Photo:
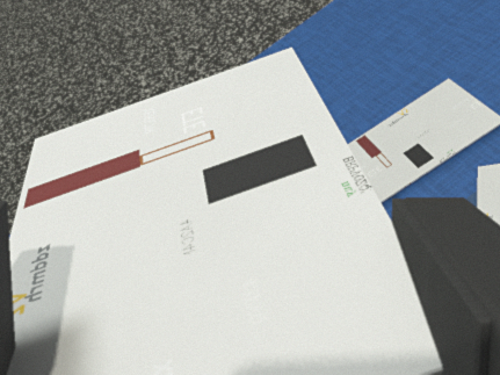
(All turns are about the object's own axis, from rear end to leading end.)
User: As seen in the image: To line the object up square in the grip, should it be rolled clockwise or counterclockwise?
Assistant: clockwise
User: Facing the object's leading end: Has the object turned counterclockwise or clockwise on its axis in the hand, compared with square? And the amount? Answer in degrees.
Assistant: 19° clockwise
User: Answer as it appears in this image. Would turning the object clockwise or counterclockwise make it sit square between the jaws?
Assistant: clockwise
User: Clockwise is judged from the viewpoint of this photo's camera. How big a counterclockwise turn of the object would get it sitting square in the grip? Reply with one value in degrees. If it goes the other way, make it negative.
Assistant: -19
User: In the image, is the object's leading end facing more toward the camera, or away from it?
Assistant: away
